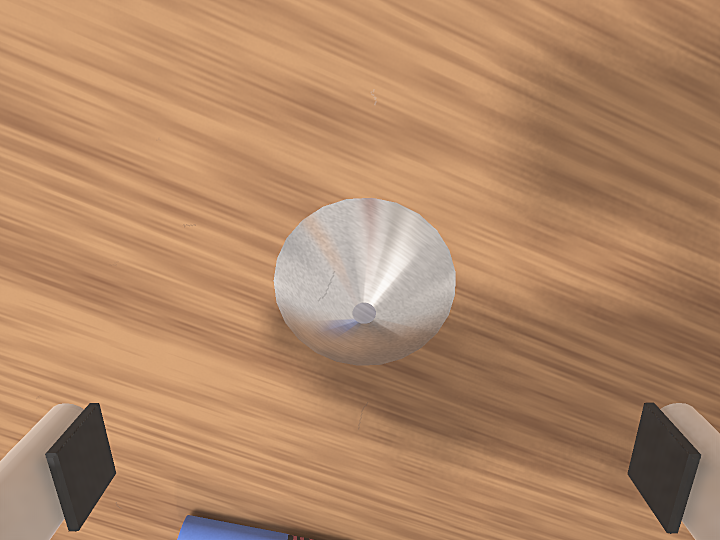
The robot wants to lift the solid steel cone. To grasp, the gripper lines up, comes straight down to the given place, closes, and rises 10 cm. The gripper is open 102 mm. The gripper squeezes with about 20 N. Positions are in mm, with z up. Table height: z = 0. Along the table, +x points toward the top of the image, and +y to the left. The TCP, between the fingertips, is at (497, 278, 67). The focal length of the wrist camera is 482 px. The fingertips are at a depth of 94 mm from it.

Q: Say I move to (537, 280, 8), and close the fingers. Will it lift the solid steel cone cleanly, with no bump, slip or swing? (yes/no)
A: no

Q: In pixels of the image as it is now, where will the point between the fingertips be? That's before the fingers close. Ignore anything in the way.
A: (363, 179)

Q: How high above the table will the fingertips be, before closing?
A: 8 mm

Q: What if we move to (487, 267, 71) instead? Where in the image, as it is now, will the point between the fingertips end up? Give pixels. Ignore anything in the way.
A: (425, 490)

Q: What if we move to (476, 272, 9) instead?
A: (385, 366)
